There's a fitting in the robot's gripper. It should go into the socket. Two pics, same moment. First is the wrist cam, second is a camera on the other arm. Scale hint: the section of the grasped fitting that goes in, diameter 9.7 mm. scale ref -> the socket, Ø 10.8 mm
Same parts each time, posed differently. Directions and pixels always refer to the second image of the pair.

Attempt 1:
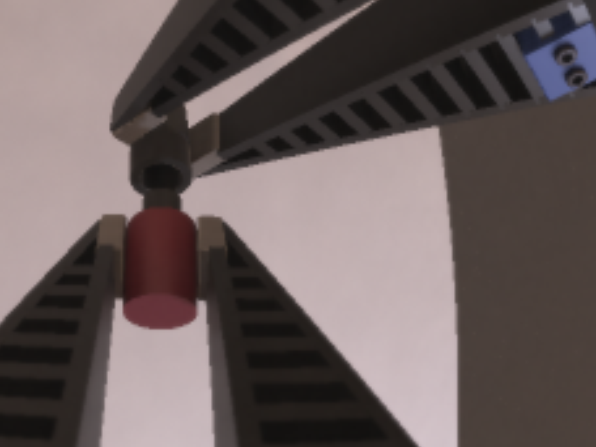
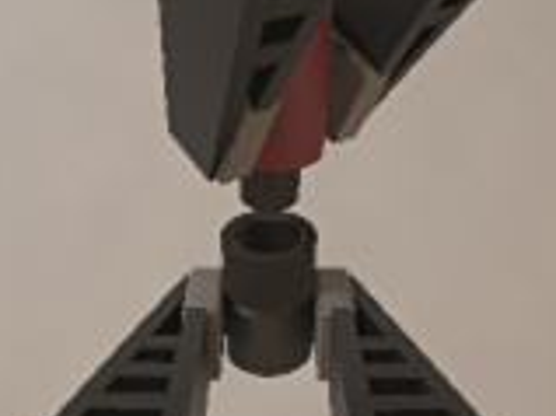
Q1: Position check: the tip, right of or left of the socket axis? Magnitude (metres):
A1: 0.0000 m
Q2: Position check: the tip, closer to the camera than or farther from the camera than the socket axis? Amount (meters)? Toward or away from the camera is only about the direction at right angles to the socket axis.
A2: 0.0001 m closer
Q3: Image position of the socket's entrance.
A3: [269, 234]

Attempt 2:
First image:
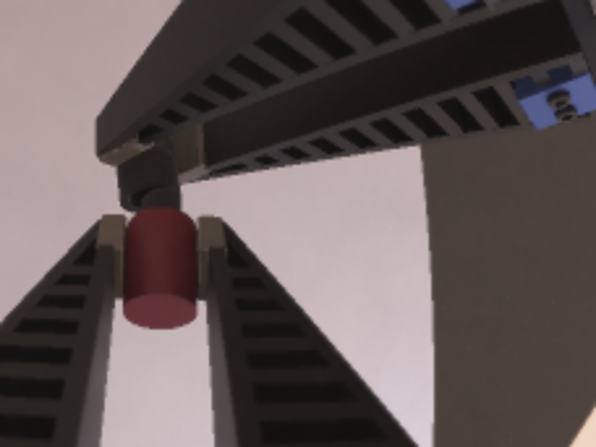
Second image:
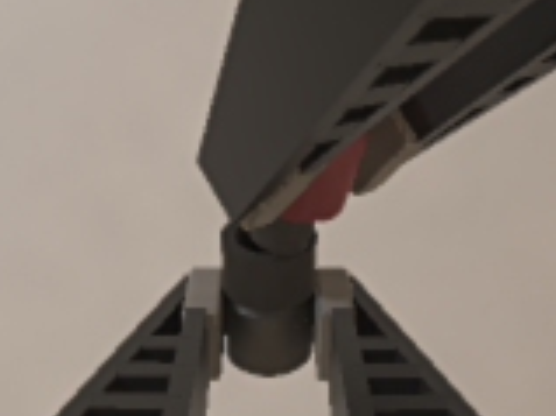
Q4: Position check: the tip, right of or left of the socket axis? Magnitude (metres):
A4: 0.0016 m right
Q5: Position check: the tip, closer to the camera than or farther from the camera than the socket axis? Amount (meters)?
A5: 0.0056 m closer
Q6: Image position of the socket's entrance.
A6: [269, 234]

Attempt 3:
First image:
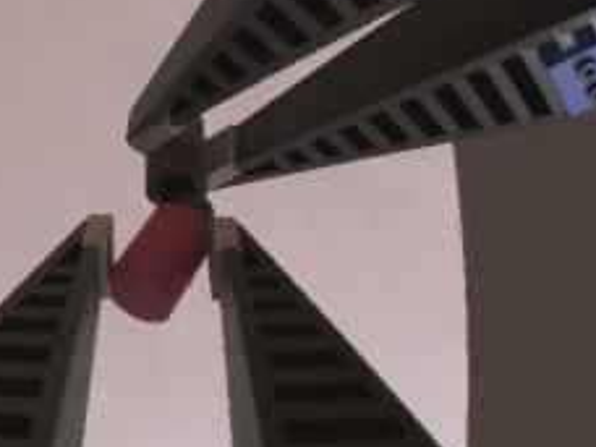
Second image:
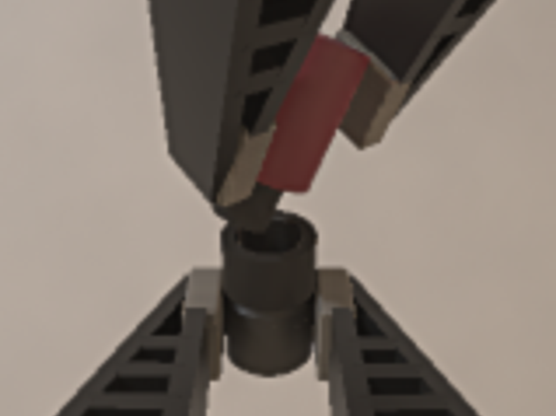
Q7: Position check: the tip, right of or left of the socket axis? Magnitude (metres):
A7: 0.0049 m left
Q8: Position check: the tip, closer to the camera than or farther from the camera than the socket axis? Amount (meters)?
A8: 0.0023 m closer
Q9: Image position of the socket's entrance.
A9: [269, 234]
